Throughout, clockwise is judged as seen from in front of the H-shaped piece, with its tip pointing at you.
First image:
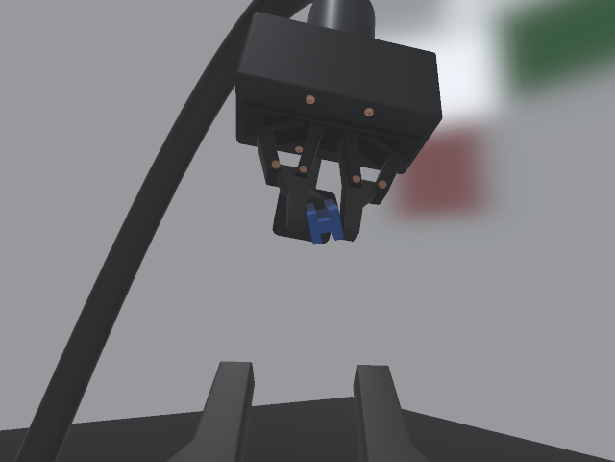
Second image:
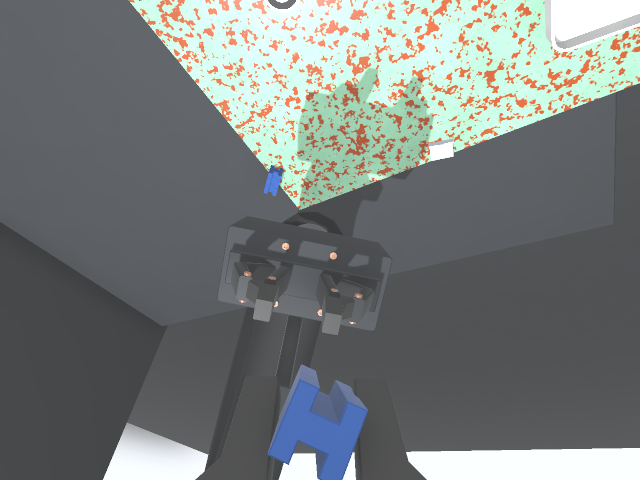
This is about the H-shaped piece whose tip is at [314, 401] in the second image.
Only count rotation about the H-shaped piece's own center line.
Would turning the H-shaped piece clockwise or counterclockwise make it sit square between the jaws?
Clockwise
